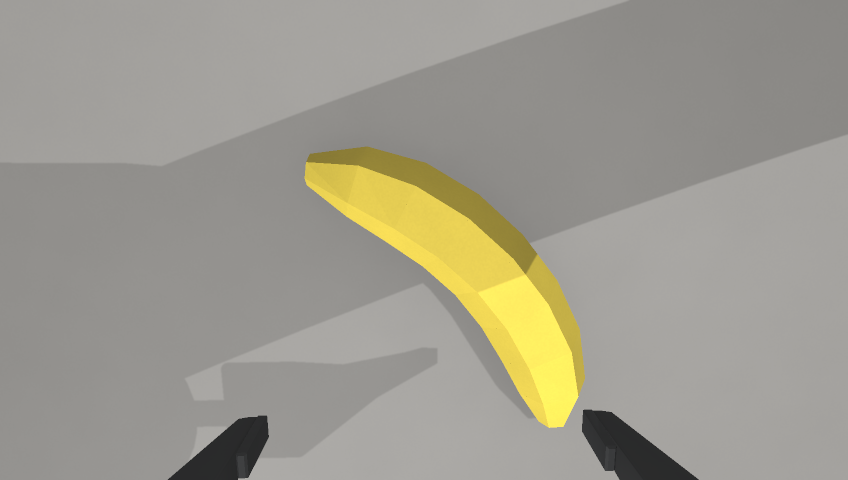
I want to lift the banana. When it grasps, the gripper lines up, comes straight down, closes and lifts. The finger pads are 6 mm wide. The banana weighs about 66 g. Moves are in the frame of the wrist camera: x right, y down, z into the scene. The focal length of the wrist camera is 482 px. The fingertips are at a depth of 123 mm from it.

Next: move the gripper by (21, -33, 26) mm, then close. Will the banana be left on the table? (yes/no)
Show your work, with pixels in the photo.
Open fingertips: (363, 284) and (621, 280)
Their height above the table: 34 mm
Way in: clear.
Between the pads: nothing. They close 7 mm short of it.
Answer: yes

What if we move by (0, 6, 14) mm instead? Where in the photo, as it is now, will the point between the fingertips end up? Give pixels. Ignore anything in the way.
(425, 424)

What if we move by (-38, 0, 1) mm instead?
(278, 420)
